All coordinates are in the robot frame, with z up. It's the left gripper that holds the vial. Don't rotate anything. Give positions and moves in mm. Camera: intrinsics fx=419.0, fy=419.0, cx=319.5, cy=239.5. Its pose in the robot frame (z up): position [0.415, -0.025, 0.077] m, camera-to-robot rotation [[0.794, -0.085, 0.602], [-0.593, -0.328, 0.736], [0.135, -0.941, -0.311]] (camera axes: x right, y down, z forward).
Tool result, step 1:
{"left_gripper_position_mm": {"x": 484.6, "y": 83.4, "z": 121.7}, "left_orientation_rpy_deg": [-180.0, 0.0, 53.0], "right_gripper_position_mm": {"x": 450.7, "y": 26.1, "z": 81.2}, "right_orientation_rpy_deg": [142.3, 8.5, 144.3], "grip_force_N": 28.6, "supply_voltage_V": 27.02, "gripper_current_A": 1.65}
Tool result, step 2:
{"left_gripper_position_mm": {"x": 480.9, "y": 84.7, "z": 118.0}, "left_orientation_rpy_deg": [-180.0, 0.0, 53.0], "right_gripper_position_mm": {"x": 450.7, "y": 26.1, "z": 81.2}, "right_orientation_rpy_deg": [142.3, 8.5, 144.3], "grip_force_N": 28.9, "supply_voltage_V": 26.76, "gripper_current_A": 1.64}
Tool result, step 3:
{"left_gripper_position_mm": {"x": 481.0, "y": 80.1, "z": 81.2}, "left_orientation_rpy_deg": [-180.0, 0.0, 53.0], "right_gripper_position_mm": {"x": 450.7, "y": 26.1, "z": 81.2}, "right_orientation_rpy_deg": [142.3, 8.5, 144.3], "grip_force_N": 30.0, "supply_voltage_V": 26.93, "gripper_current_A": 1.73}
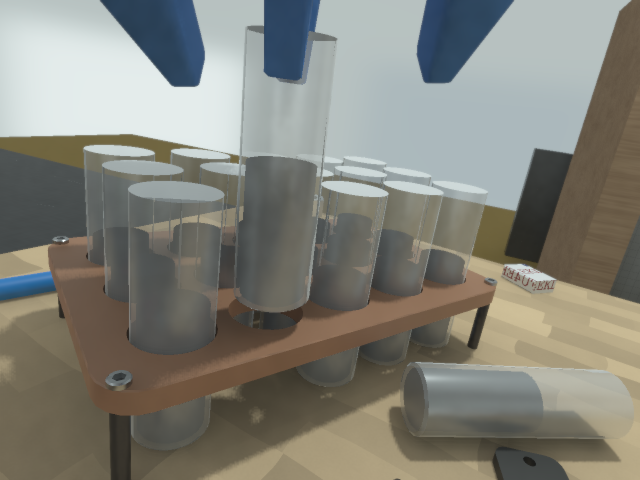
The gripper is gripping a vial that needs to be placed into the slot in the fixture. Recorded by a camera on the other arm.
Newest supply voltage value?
26.93 V

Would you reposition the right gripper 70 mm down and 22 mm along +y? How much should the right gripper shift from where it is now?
{"x": 0.0, "y": 22.0, "z": -70.0}

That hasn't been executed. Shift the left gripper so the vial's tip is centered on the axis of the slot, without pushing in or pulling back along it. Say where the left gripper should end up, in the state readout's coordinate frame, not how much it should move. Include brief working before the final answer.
Now at {"x": 481.0, "y": 80.1, "z": 81.2}
Move by {"x": 2.2, "y": 5.7, "z": 0.0}
x: 481.0 + 2.2 = 483.2
y: 80.1 + 5.7 = 85.8
z: 81.2 + 0.0 = 81.2
Answer: {"x": 483.2, "y": 85.8, "z": 81.2}
